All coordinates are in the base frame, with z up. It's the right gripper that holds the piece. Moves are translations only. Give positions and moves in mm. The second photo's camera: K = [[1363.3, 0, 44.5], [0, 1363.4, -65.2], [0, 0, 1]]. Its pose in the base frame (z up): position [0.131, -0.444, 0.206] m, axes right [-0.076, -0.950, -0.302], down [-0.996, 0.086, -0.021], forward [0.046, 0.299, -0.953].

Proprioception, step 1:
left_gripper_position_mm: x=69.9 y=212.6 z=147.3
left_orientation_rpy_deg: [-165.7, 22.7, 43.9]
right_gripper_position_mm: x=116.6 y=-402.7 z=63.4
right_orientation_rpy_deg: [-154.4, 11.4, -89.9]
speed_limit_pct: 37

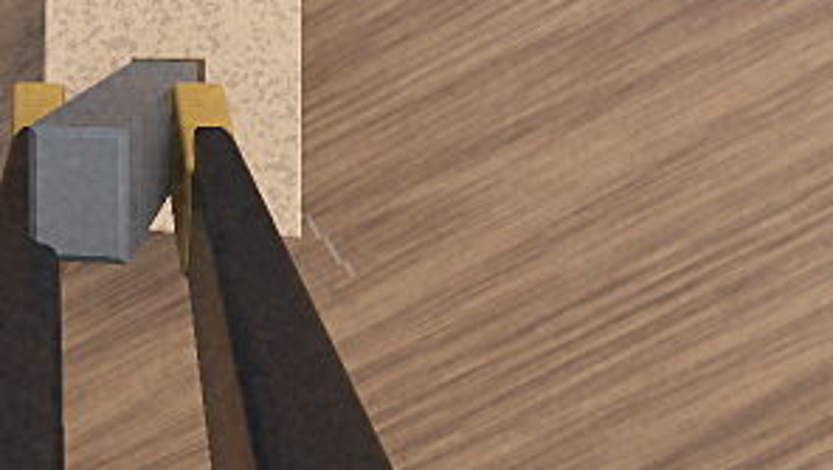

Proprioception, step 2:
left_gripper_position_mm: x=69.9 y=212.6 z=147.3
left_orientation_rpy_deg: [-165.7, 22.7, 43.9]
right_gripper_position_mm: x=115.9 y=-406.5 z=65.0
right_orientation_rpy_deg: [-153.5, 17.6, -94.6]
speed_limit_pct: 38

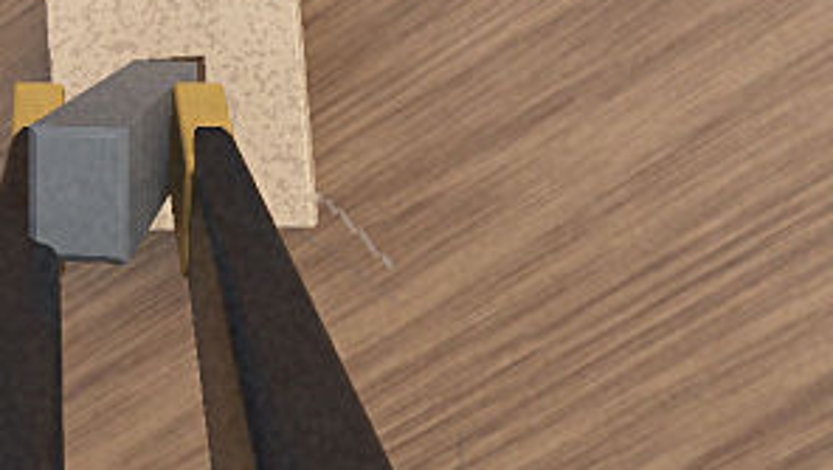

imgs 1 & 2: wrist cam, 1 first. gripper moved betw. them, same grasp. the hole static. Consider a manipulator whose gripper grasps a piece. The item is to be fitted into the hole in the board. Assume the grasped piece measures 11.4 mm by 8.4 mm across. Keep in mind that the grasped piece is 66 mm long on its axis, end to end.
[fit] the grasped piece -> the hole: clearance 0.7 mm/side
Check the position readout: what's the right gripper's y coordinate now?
-406.5

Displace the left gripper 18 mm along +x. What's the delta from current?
x=18.0 y=0.0 z=0.0
